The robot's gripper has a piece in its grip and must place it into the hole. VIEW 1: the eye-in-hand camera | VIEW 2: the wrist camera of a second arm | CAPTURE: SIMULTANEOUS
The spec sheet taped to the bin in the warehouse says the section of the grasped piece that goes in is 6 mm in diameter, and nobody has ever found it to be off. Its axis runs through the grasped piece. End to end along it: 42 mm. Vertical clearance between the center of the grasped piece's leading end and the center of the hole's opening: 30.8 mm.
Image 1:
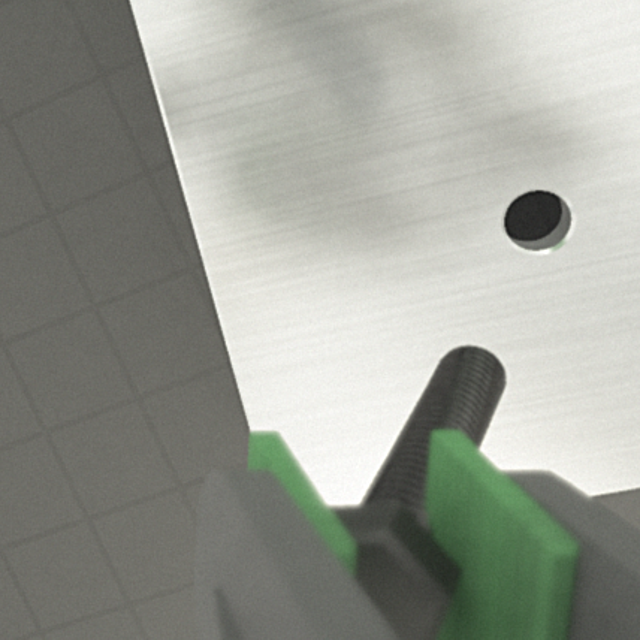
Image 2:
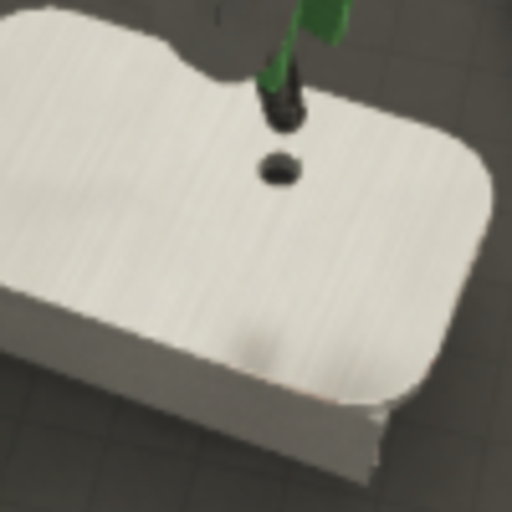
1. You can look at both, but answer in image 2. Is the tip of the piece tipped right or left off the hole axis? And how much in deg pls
8° right

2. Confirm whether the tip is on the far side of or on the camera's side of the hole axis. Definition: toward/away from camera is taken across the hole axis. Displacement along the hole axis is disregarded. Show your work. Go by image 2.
Image 2: tip at (285, 115), hole at (279, 168)
Image 1: tip at (472, 374), hole at (538, 221)
Let g be the gap along the axis, d the offset away from image 2's camera, and s the offset to the right in image 2
s ≈ 0.0 mm
In image 2 it looks 7.2 mm out along the axis: 0.59 g + 0.81 d = 7.2
In image 1 it looks -13.2 mm across the axis (right is positive): 0.97 d - 0.23 s = -13.2
Solving: g = 30.9 mm, d = -13.6 mm
So: Camera's side

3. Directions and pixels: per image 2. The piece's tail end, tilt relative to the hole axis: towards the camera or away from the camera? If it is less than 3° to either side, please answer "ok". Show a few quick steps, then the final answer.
Tip at (285, 115)
10 mm back along its center line: (278, 87)
If it were straight, that would be at (291, 69)
The difference has a component of 16.9 px towards the camera
At about 5.95 px/mm, that's 16.9 / 5.95 = 2.8 mm
Its tail end leans asin(2.8 / 10) = 16° that way, so its tip points away from the camera
So: Towards
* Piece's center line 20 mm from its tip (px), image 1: (428, 464)
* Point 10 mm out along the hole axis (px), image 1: (560, 244)
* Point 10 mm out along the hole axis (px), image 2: (284, 129)
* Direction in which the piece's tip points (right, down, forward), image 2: [0.20, 0.18, 0.96]
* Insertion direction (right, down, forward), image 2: [0.03, 0.44, 0.90]
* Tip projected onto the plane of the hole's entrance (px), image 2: (271, 239)
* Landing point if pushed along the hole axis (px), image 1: (423, 278)

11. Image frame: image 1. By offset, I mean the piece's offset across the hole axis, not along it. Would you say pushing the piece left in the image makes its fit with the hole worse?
Yes

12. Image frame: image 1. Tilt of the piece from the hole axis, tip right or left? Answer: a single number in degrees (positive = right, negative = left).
18
